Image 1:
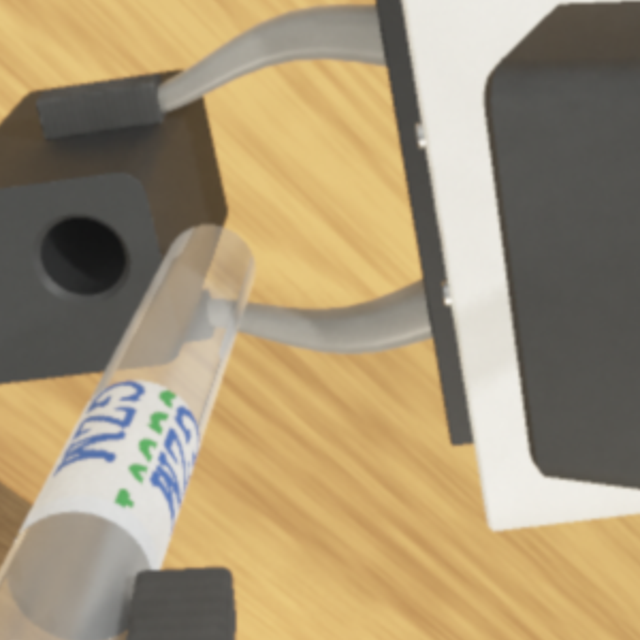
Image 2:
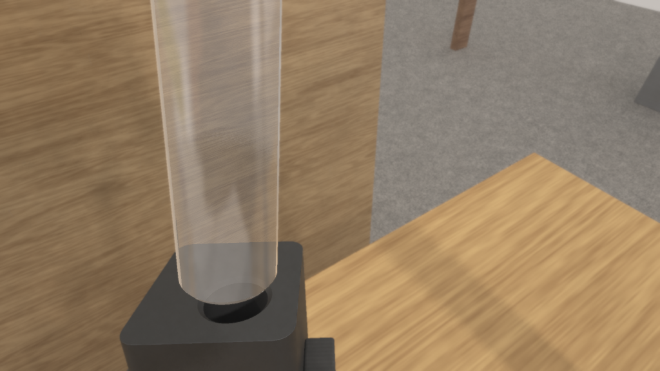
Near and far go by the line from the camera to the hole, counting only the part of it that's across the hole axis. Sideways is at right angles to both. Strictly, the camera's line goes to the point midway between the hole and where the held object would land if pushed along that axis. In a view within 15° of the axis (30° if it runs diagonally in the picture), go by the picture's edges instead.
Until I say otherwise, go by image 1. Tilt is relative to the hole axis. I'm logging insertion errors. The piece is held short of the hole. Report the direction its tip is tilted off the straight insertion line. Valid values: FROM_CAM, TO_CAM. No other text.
FROM_CAM
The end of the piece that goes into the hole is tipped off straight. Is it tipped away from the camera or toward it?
away
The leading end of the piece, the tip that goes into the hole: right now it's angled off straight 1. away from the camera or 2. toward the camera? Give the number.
1
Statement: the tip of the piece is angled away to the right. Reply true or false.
true
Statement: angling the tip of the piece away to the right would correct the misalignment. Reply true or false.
false
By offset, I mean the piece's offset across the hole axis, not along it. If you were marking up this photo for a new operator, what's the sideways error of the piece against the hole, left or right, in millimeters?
Right, 21.6 mm
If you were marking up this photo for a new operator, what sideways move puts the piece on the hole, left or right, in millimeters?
Left, 21.6 mm
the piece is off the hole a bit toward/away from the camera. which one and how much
toward, 26.5 mm
